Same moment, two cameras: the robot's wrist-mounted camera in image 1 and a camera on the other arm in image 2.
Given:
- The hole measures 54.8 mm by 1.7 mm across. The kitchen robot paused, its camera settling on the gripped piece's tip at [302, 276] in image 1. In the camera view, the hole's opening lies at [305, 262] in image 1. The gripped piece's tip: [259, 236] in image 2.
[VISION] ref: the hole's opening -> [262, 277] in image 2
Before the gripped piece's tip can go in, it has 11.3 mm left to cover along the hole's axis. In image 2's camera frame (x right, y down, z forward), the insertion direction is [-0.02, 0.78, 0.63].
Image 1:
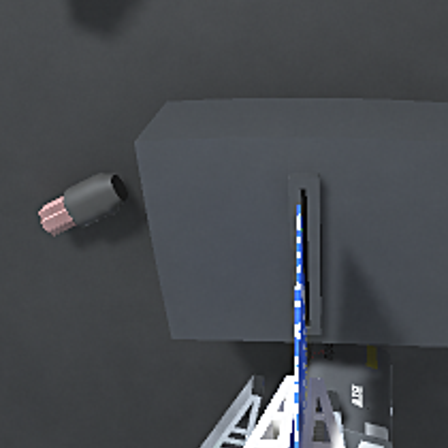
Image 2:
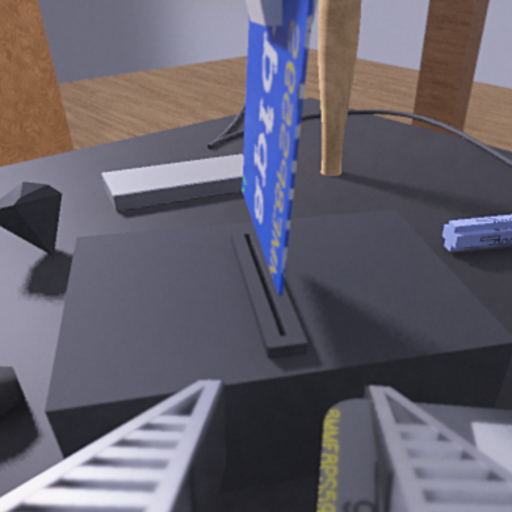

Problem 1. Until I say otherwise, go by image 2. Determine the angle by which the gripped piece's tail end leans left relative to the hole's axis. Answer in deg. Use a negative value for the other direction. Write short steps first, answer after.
Tip at [259, 236]
30 mm back along its center line: [267, 120]
If it were straight, that would be at [255, 117]
The difference has a component of 11.5 px right
At about 4.36 px/mm, that's 11.5 / 4.36 = 2.6 mm
Its tail end leans asin(2.6 / 30) = 5° that way, so its tip points left
So: -5

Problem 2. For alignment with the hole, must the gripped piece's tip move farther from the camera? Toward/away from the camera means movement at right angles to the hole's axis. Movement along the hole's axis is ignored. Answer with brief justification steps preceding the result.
Image 2: tip at [259, 236], hole at [262, 277]
Image 1: tip at [302, 276], hole at [305, 262]
Let g be the gap along the axis, d the offset away from image 2's camera, and s the offset to the right in image 2
s ≈ -0.5 mm
In image 2 it looks 10.8 mm out along the axis: 0.86 g + 0.51 d = 10.8
In image 1 it looks 4.5 mm out along the axis: 0.56 g - 0.83 d + 0.02 s = 4.5
Solving: g = 11.3 mm, d = 2.2 mm
So: no

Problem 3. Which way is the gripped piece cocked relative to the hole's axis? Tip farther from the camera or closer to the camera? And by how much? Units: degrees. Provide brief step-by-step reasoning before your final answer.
If it were straight, the gripped piece would be seen about 64° from end-on
It's seen about 61° from end-on
Its tail end leans 64 - 61 = 3° closer to the camera, so its tip points farther from the camera
So: farther, 3 degrees
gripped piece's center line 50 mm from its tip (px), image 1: [301, 398]
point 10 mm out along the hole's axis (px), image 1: [303, 279]
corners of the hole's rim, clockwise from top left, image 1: [301, 190], [306, 191], [309, 325], [305, 324]
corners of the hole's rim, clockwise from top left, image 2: [244, 235], [249, 234], [286, 333], [280, 334]
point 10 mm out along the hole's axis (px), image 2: [261, 244]
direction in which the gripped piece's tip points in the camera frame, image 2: [-0.11, 0.74, 0.66]
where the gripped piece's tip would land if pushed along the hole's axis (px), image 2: [260, 273]
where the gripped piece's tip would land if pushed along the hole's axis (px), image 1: [305, 257]
